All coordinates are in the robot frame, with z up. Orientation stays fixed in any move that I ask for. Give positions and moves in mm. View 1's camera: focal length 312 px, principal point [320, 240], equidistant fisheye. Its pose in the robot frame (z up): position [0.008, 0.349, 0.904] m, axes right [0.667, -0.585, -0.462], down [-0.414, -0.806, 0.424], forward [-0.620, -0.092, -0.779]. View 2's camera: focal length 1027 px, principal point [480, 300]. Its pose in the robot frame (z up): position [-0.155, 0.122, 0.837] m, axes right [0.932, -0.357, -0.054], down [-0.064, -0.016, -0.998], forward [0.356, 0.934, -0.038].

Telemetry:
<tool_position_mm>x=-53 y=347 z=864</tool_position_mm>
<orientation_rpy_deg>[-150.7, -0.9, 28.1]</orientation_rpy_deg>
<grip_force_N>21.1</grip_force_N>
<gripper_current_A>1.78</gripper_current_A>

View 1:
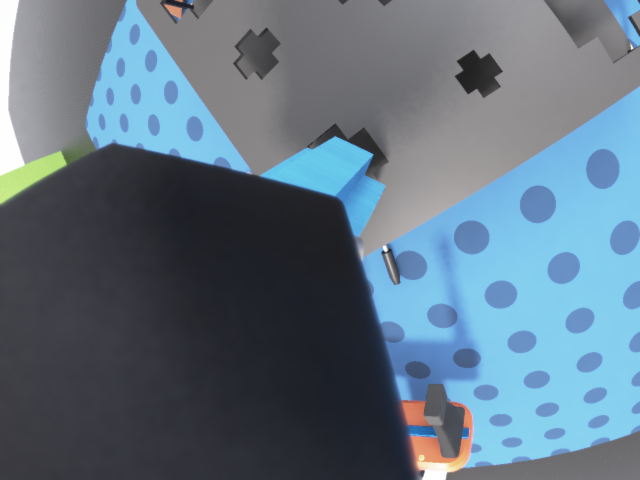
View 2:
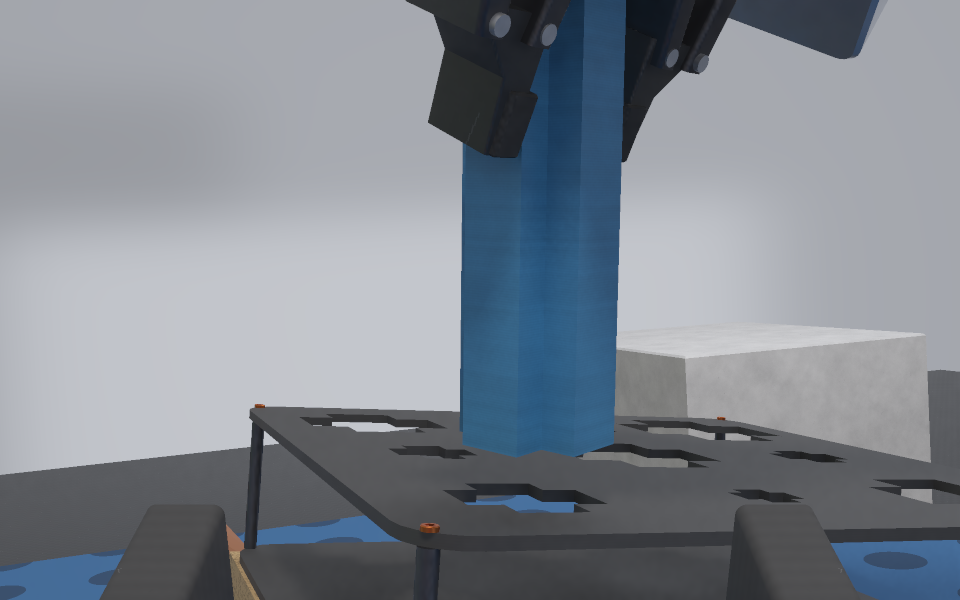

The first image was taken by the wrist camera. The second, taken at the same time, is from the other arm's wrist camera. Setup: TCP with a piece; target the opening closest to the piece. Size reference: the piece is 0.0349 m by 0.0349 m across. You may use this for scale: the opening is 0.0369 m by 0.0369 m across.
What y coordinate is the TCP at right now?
347 mm
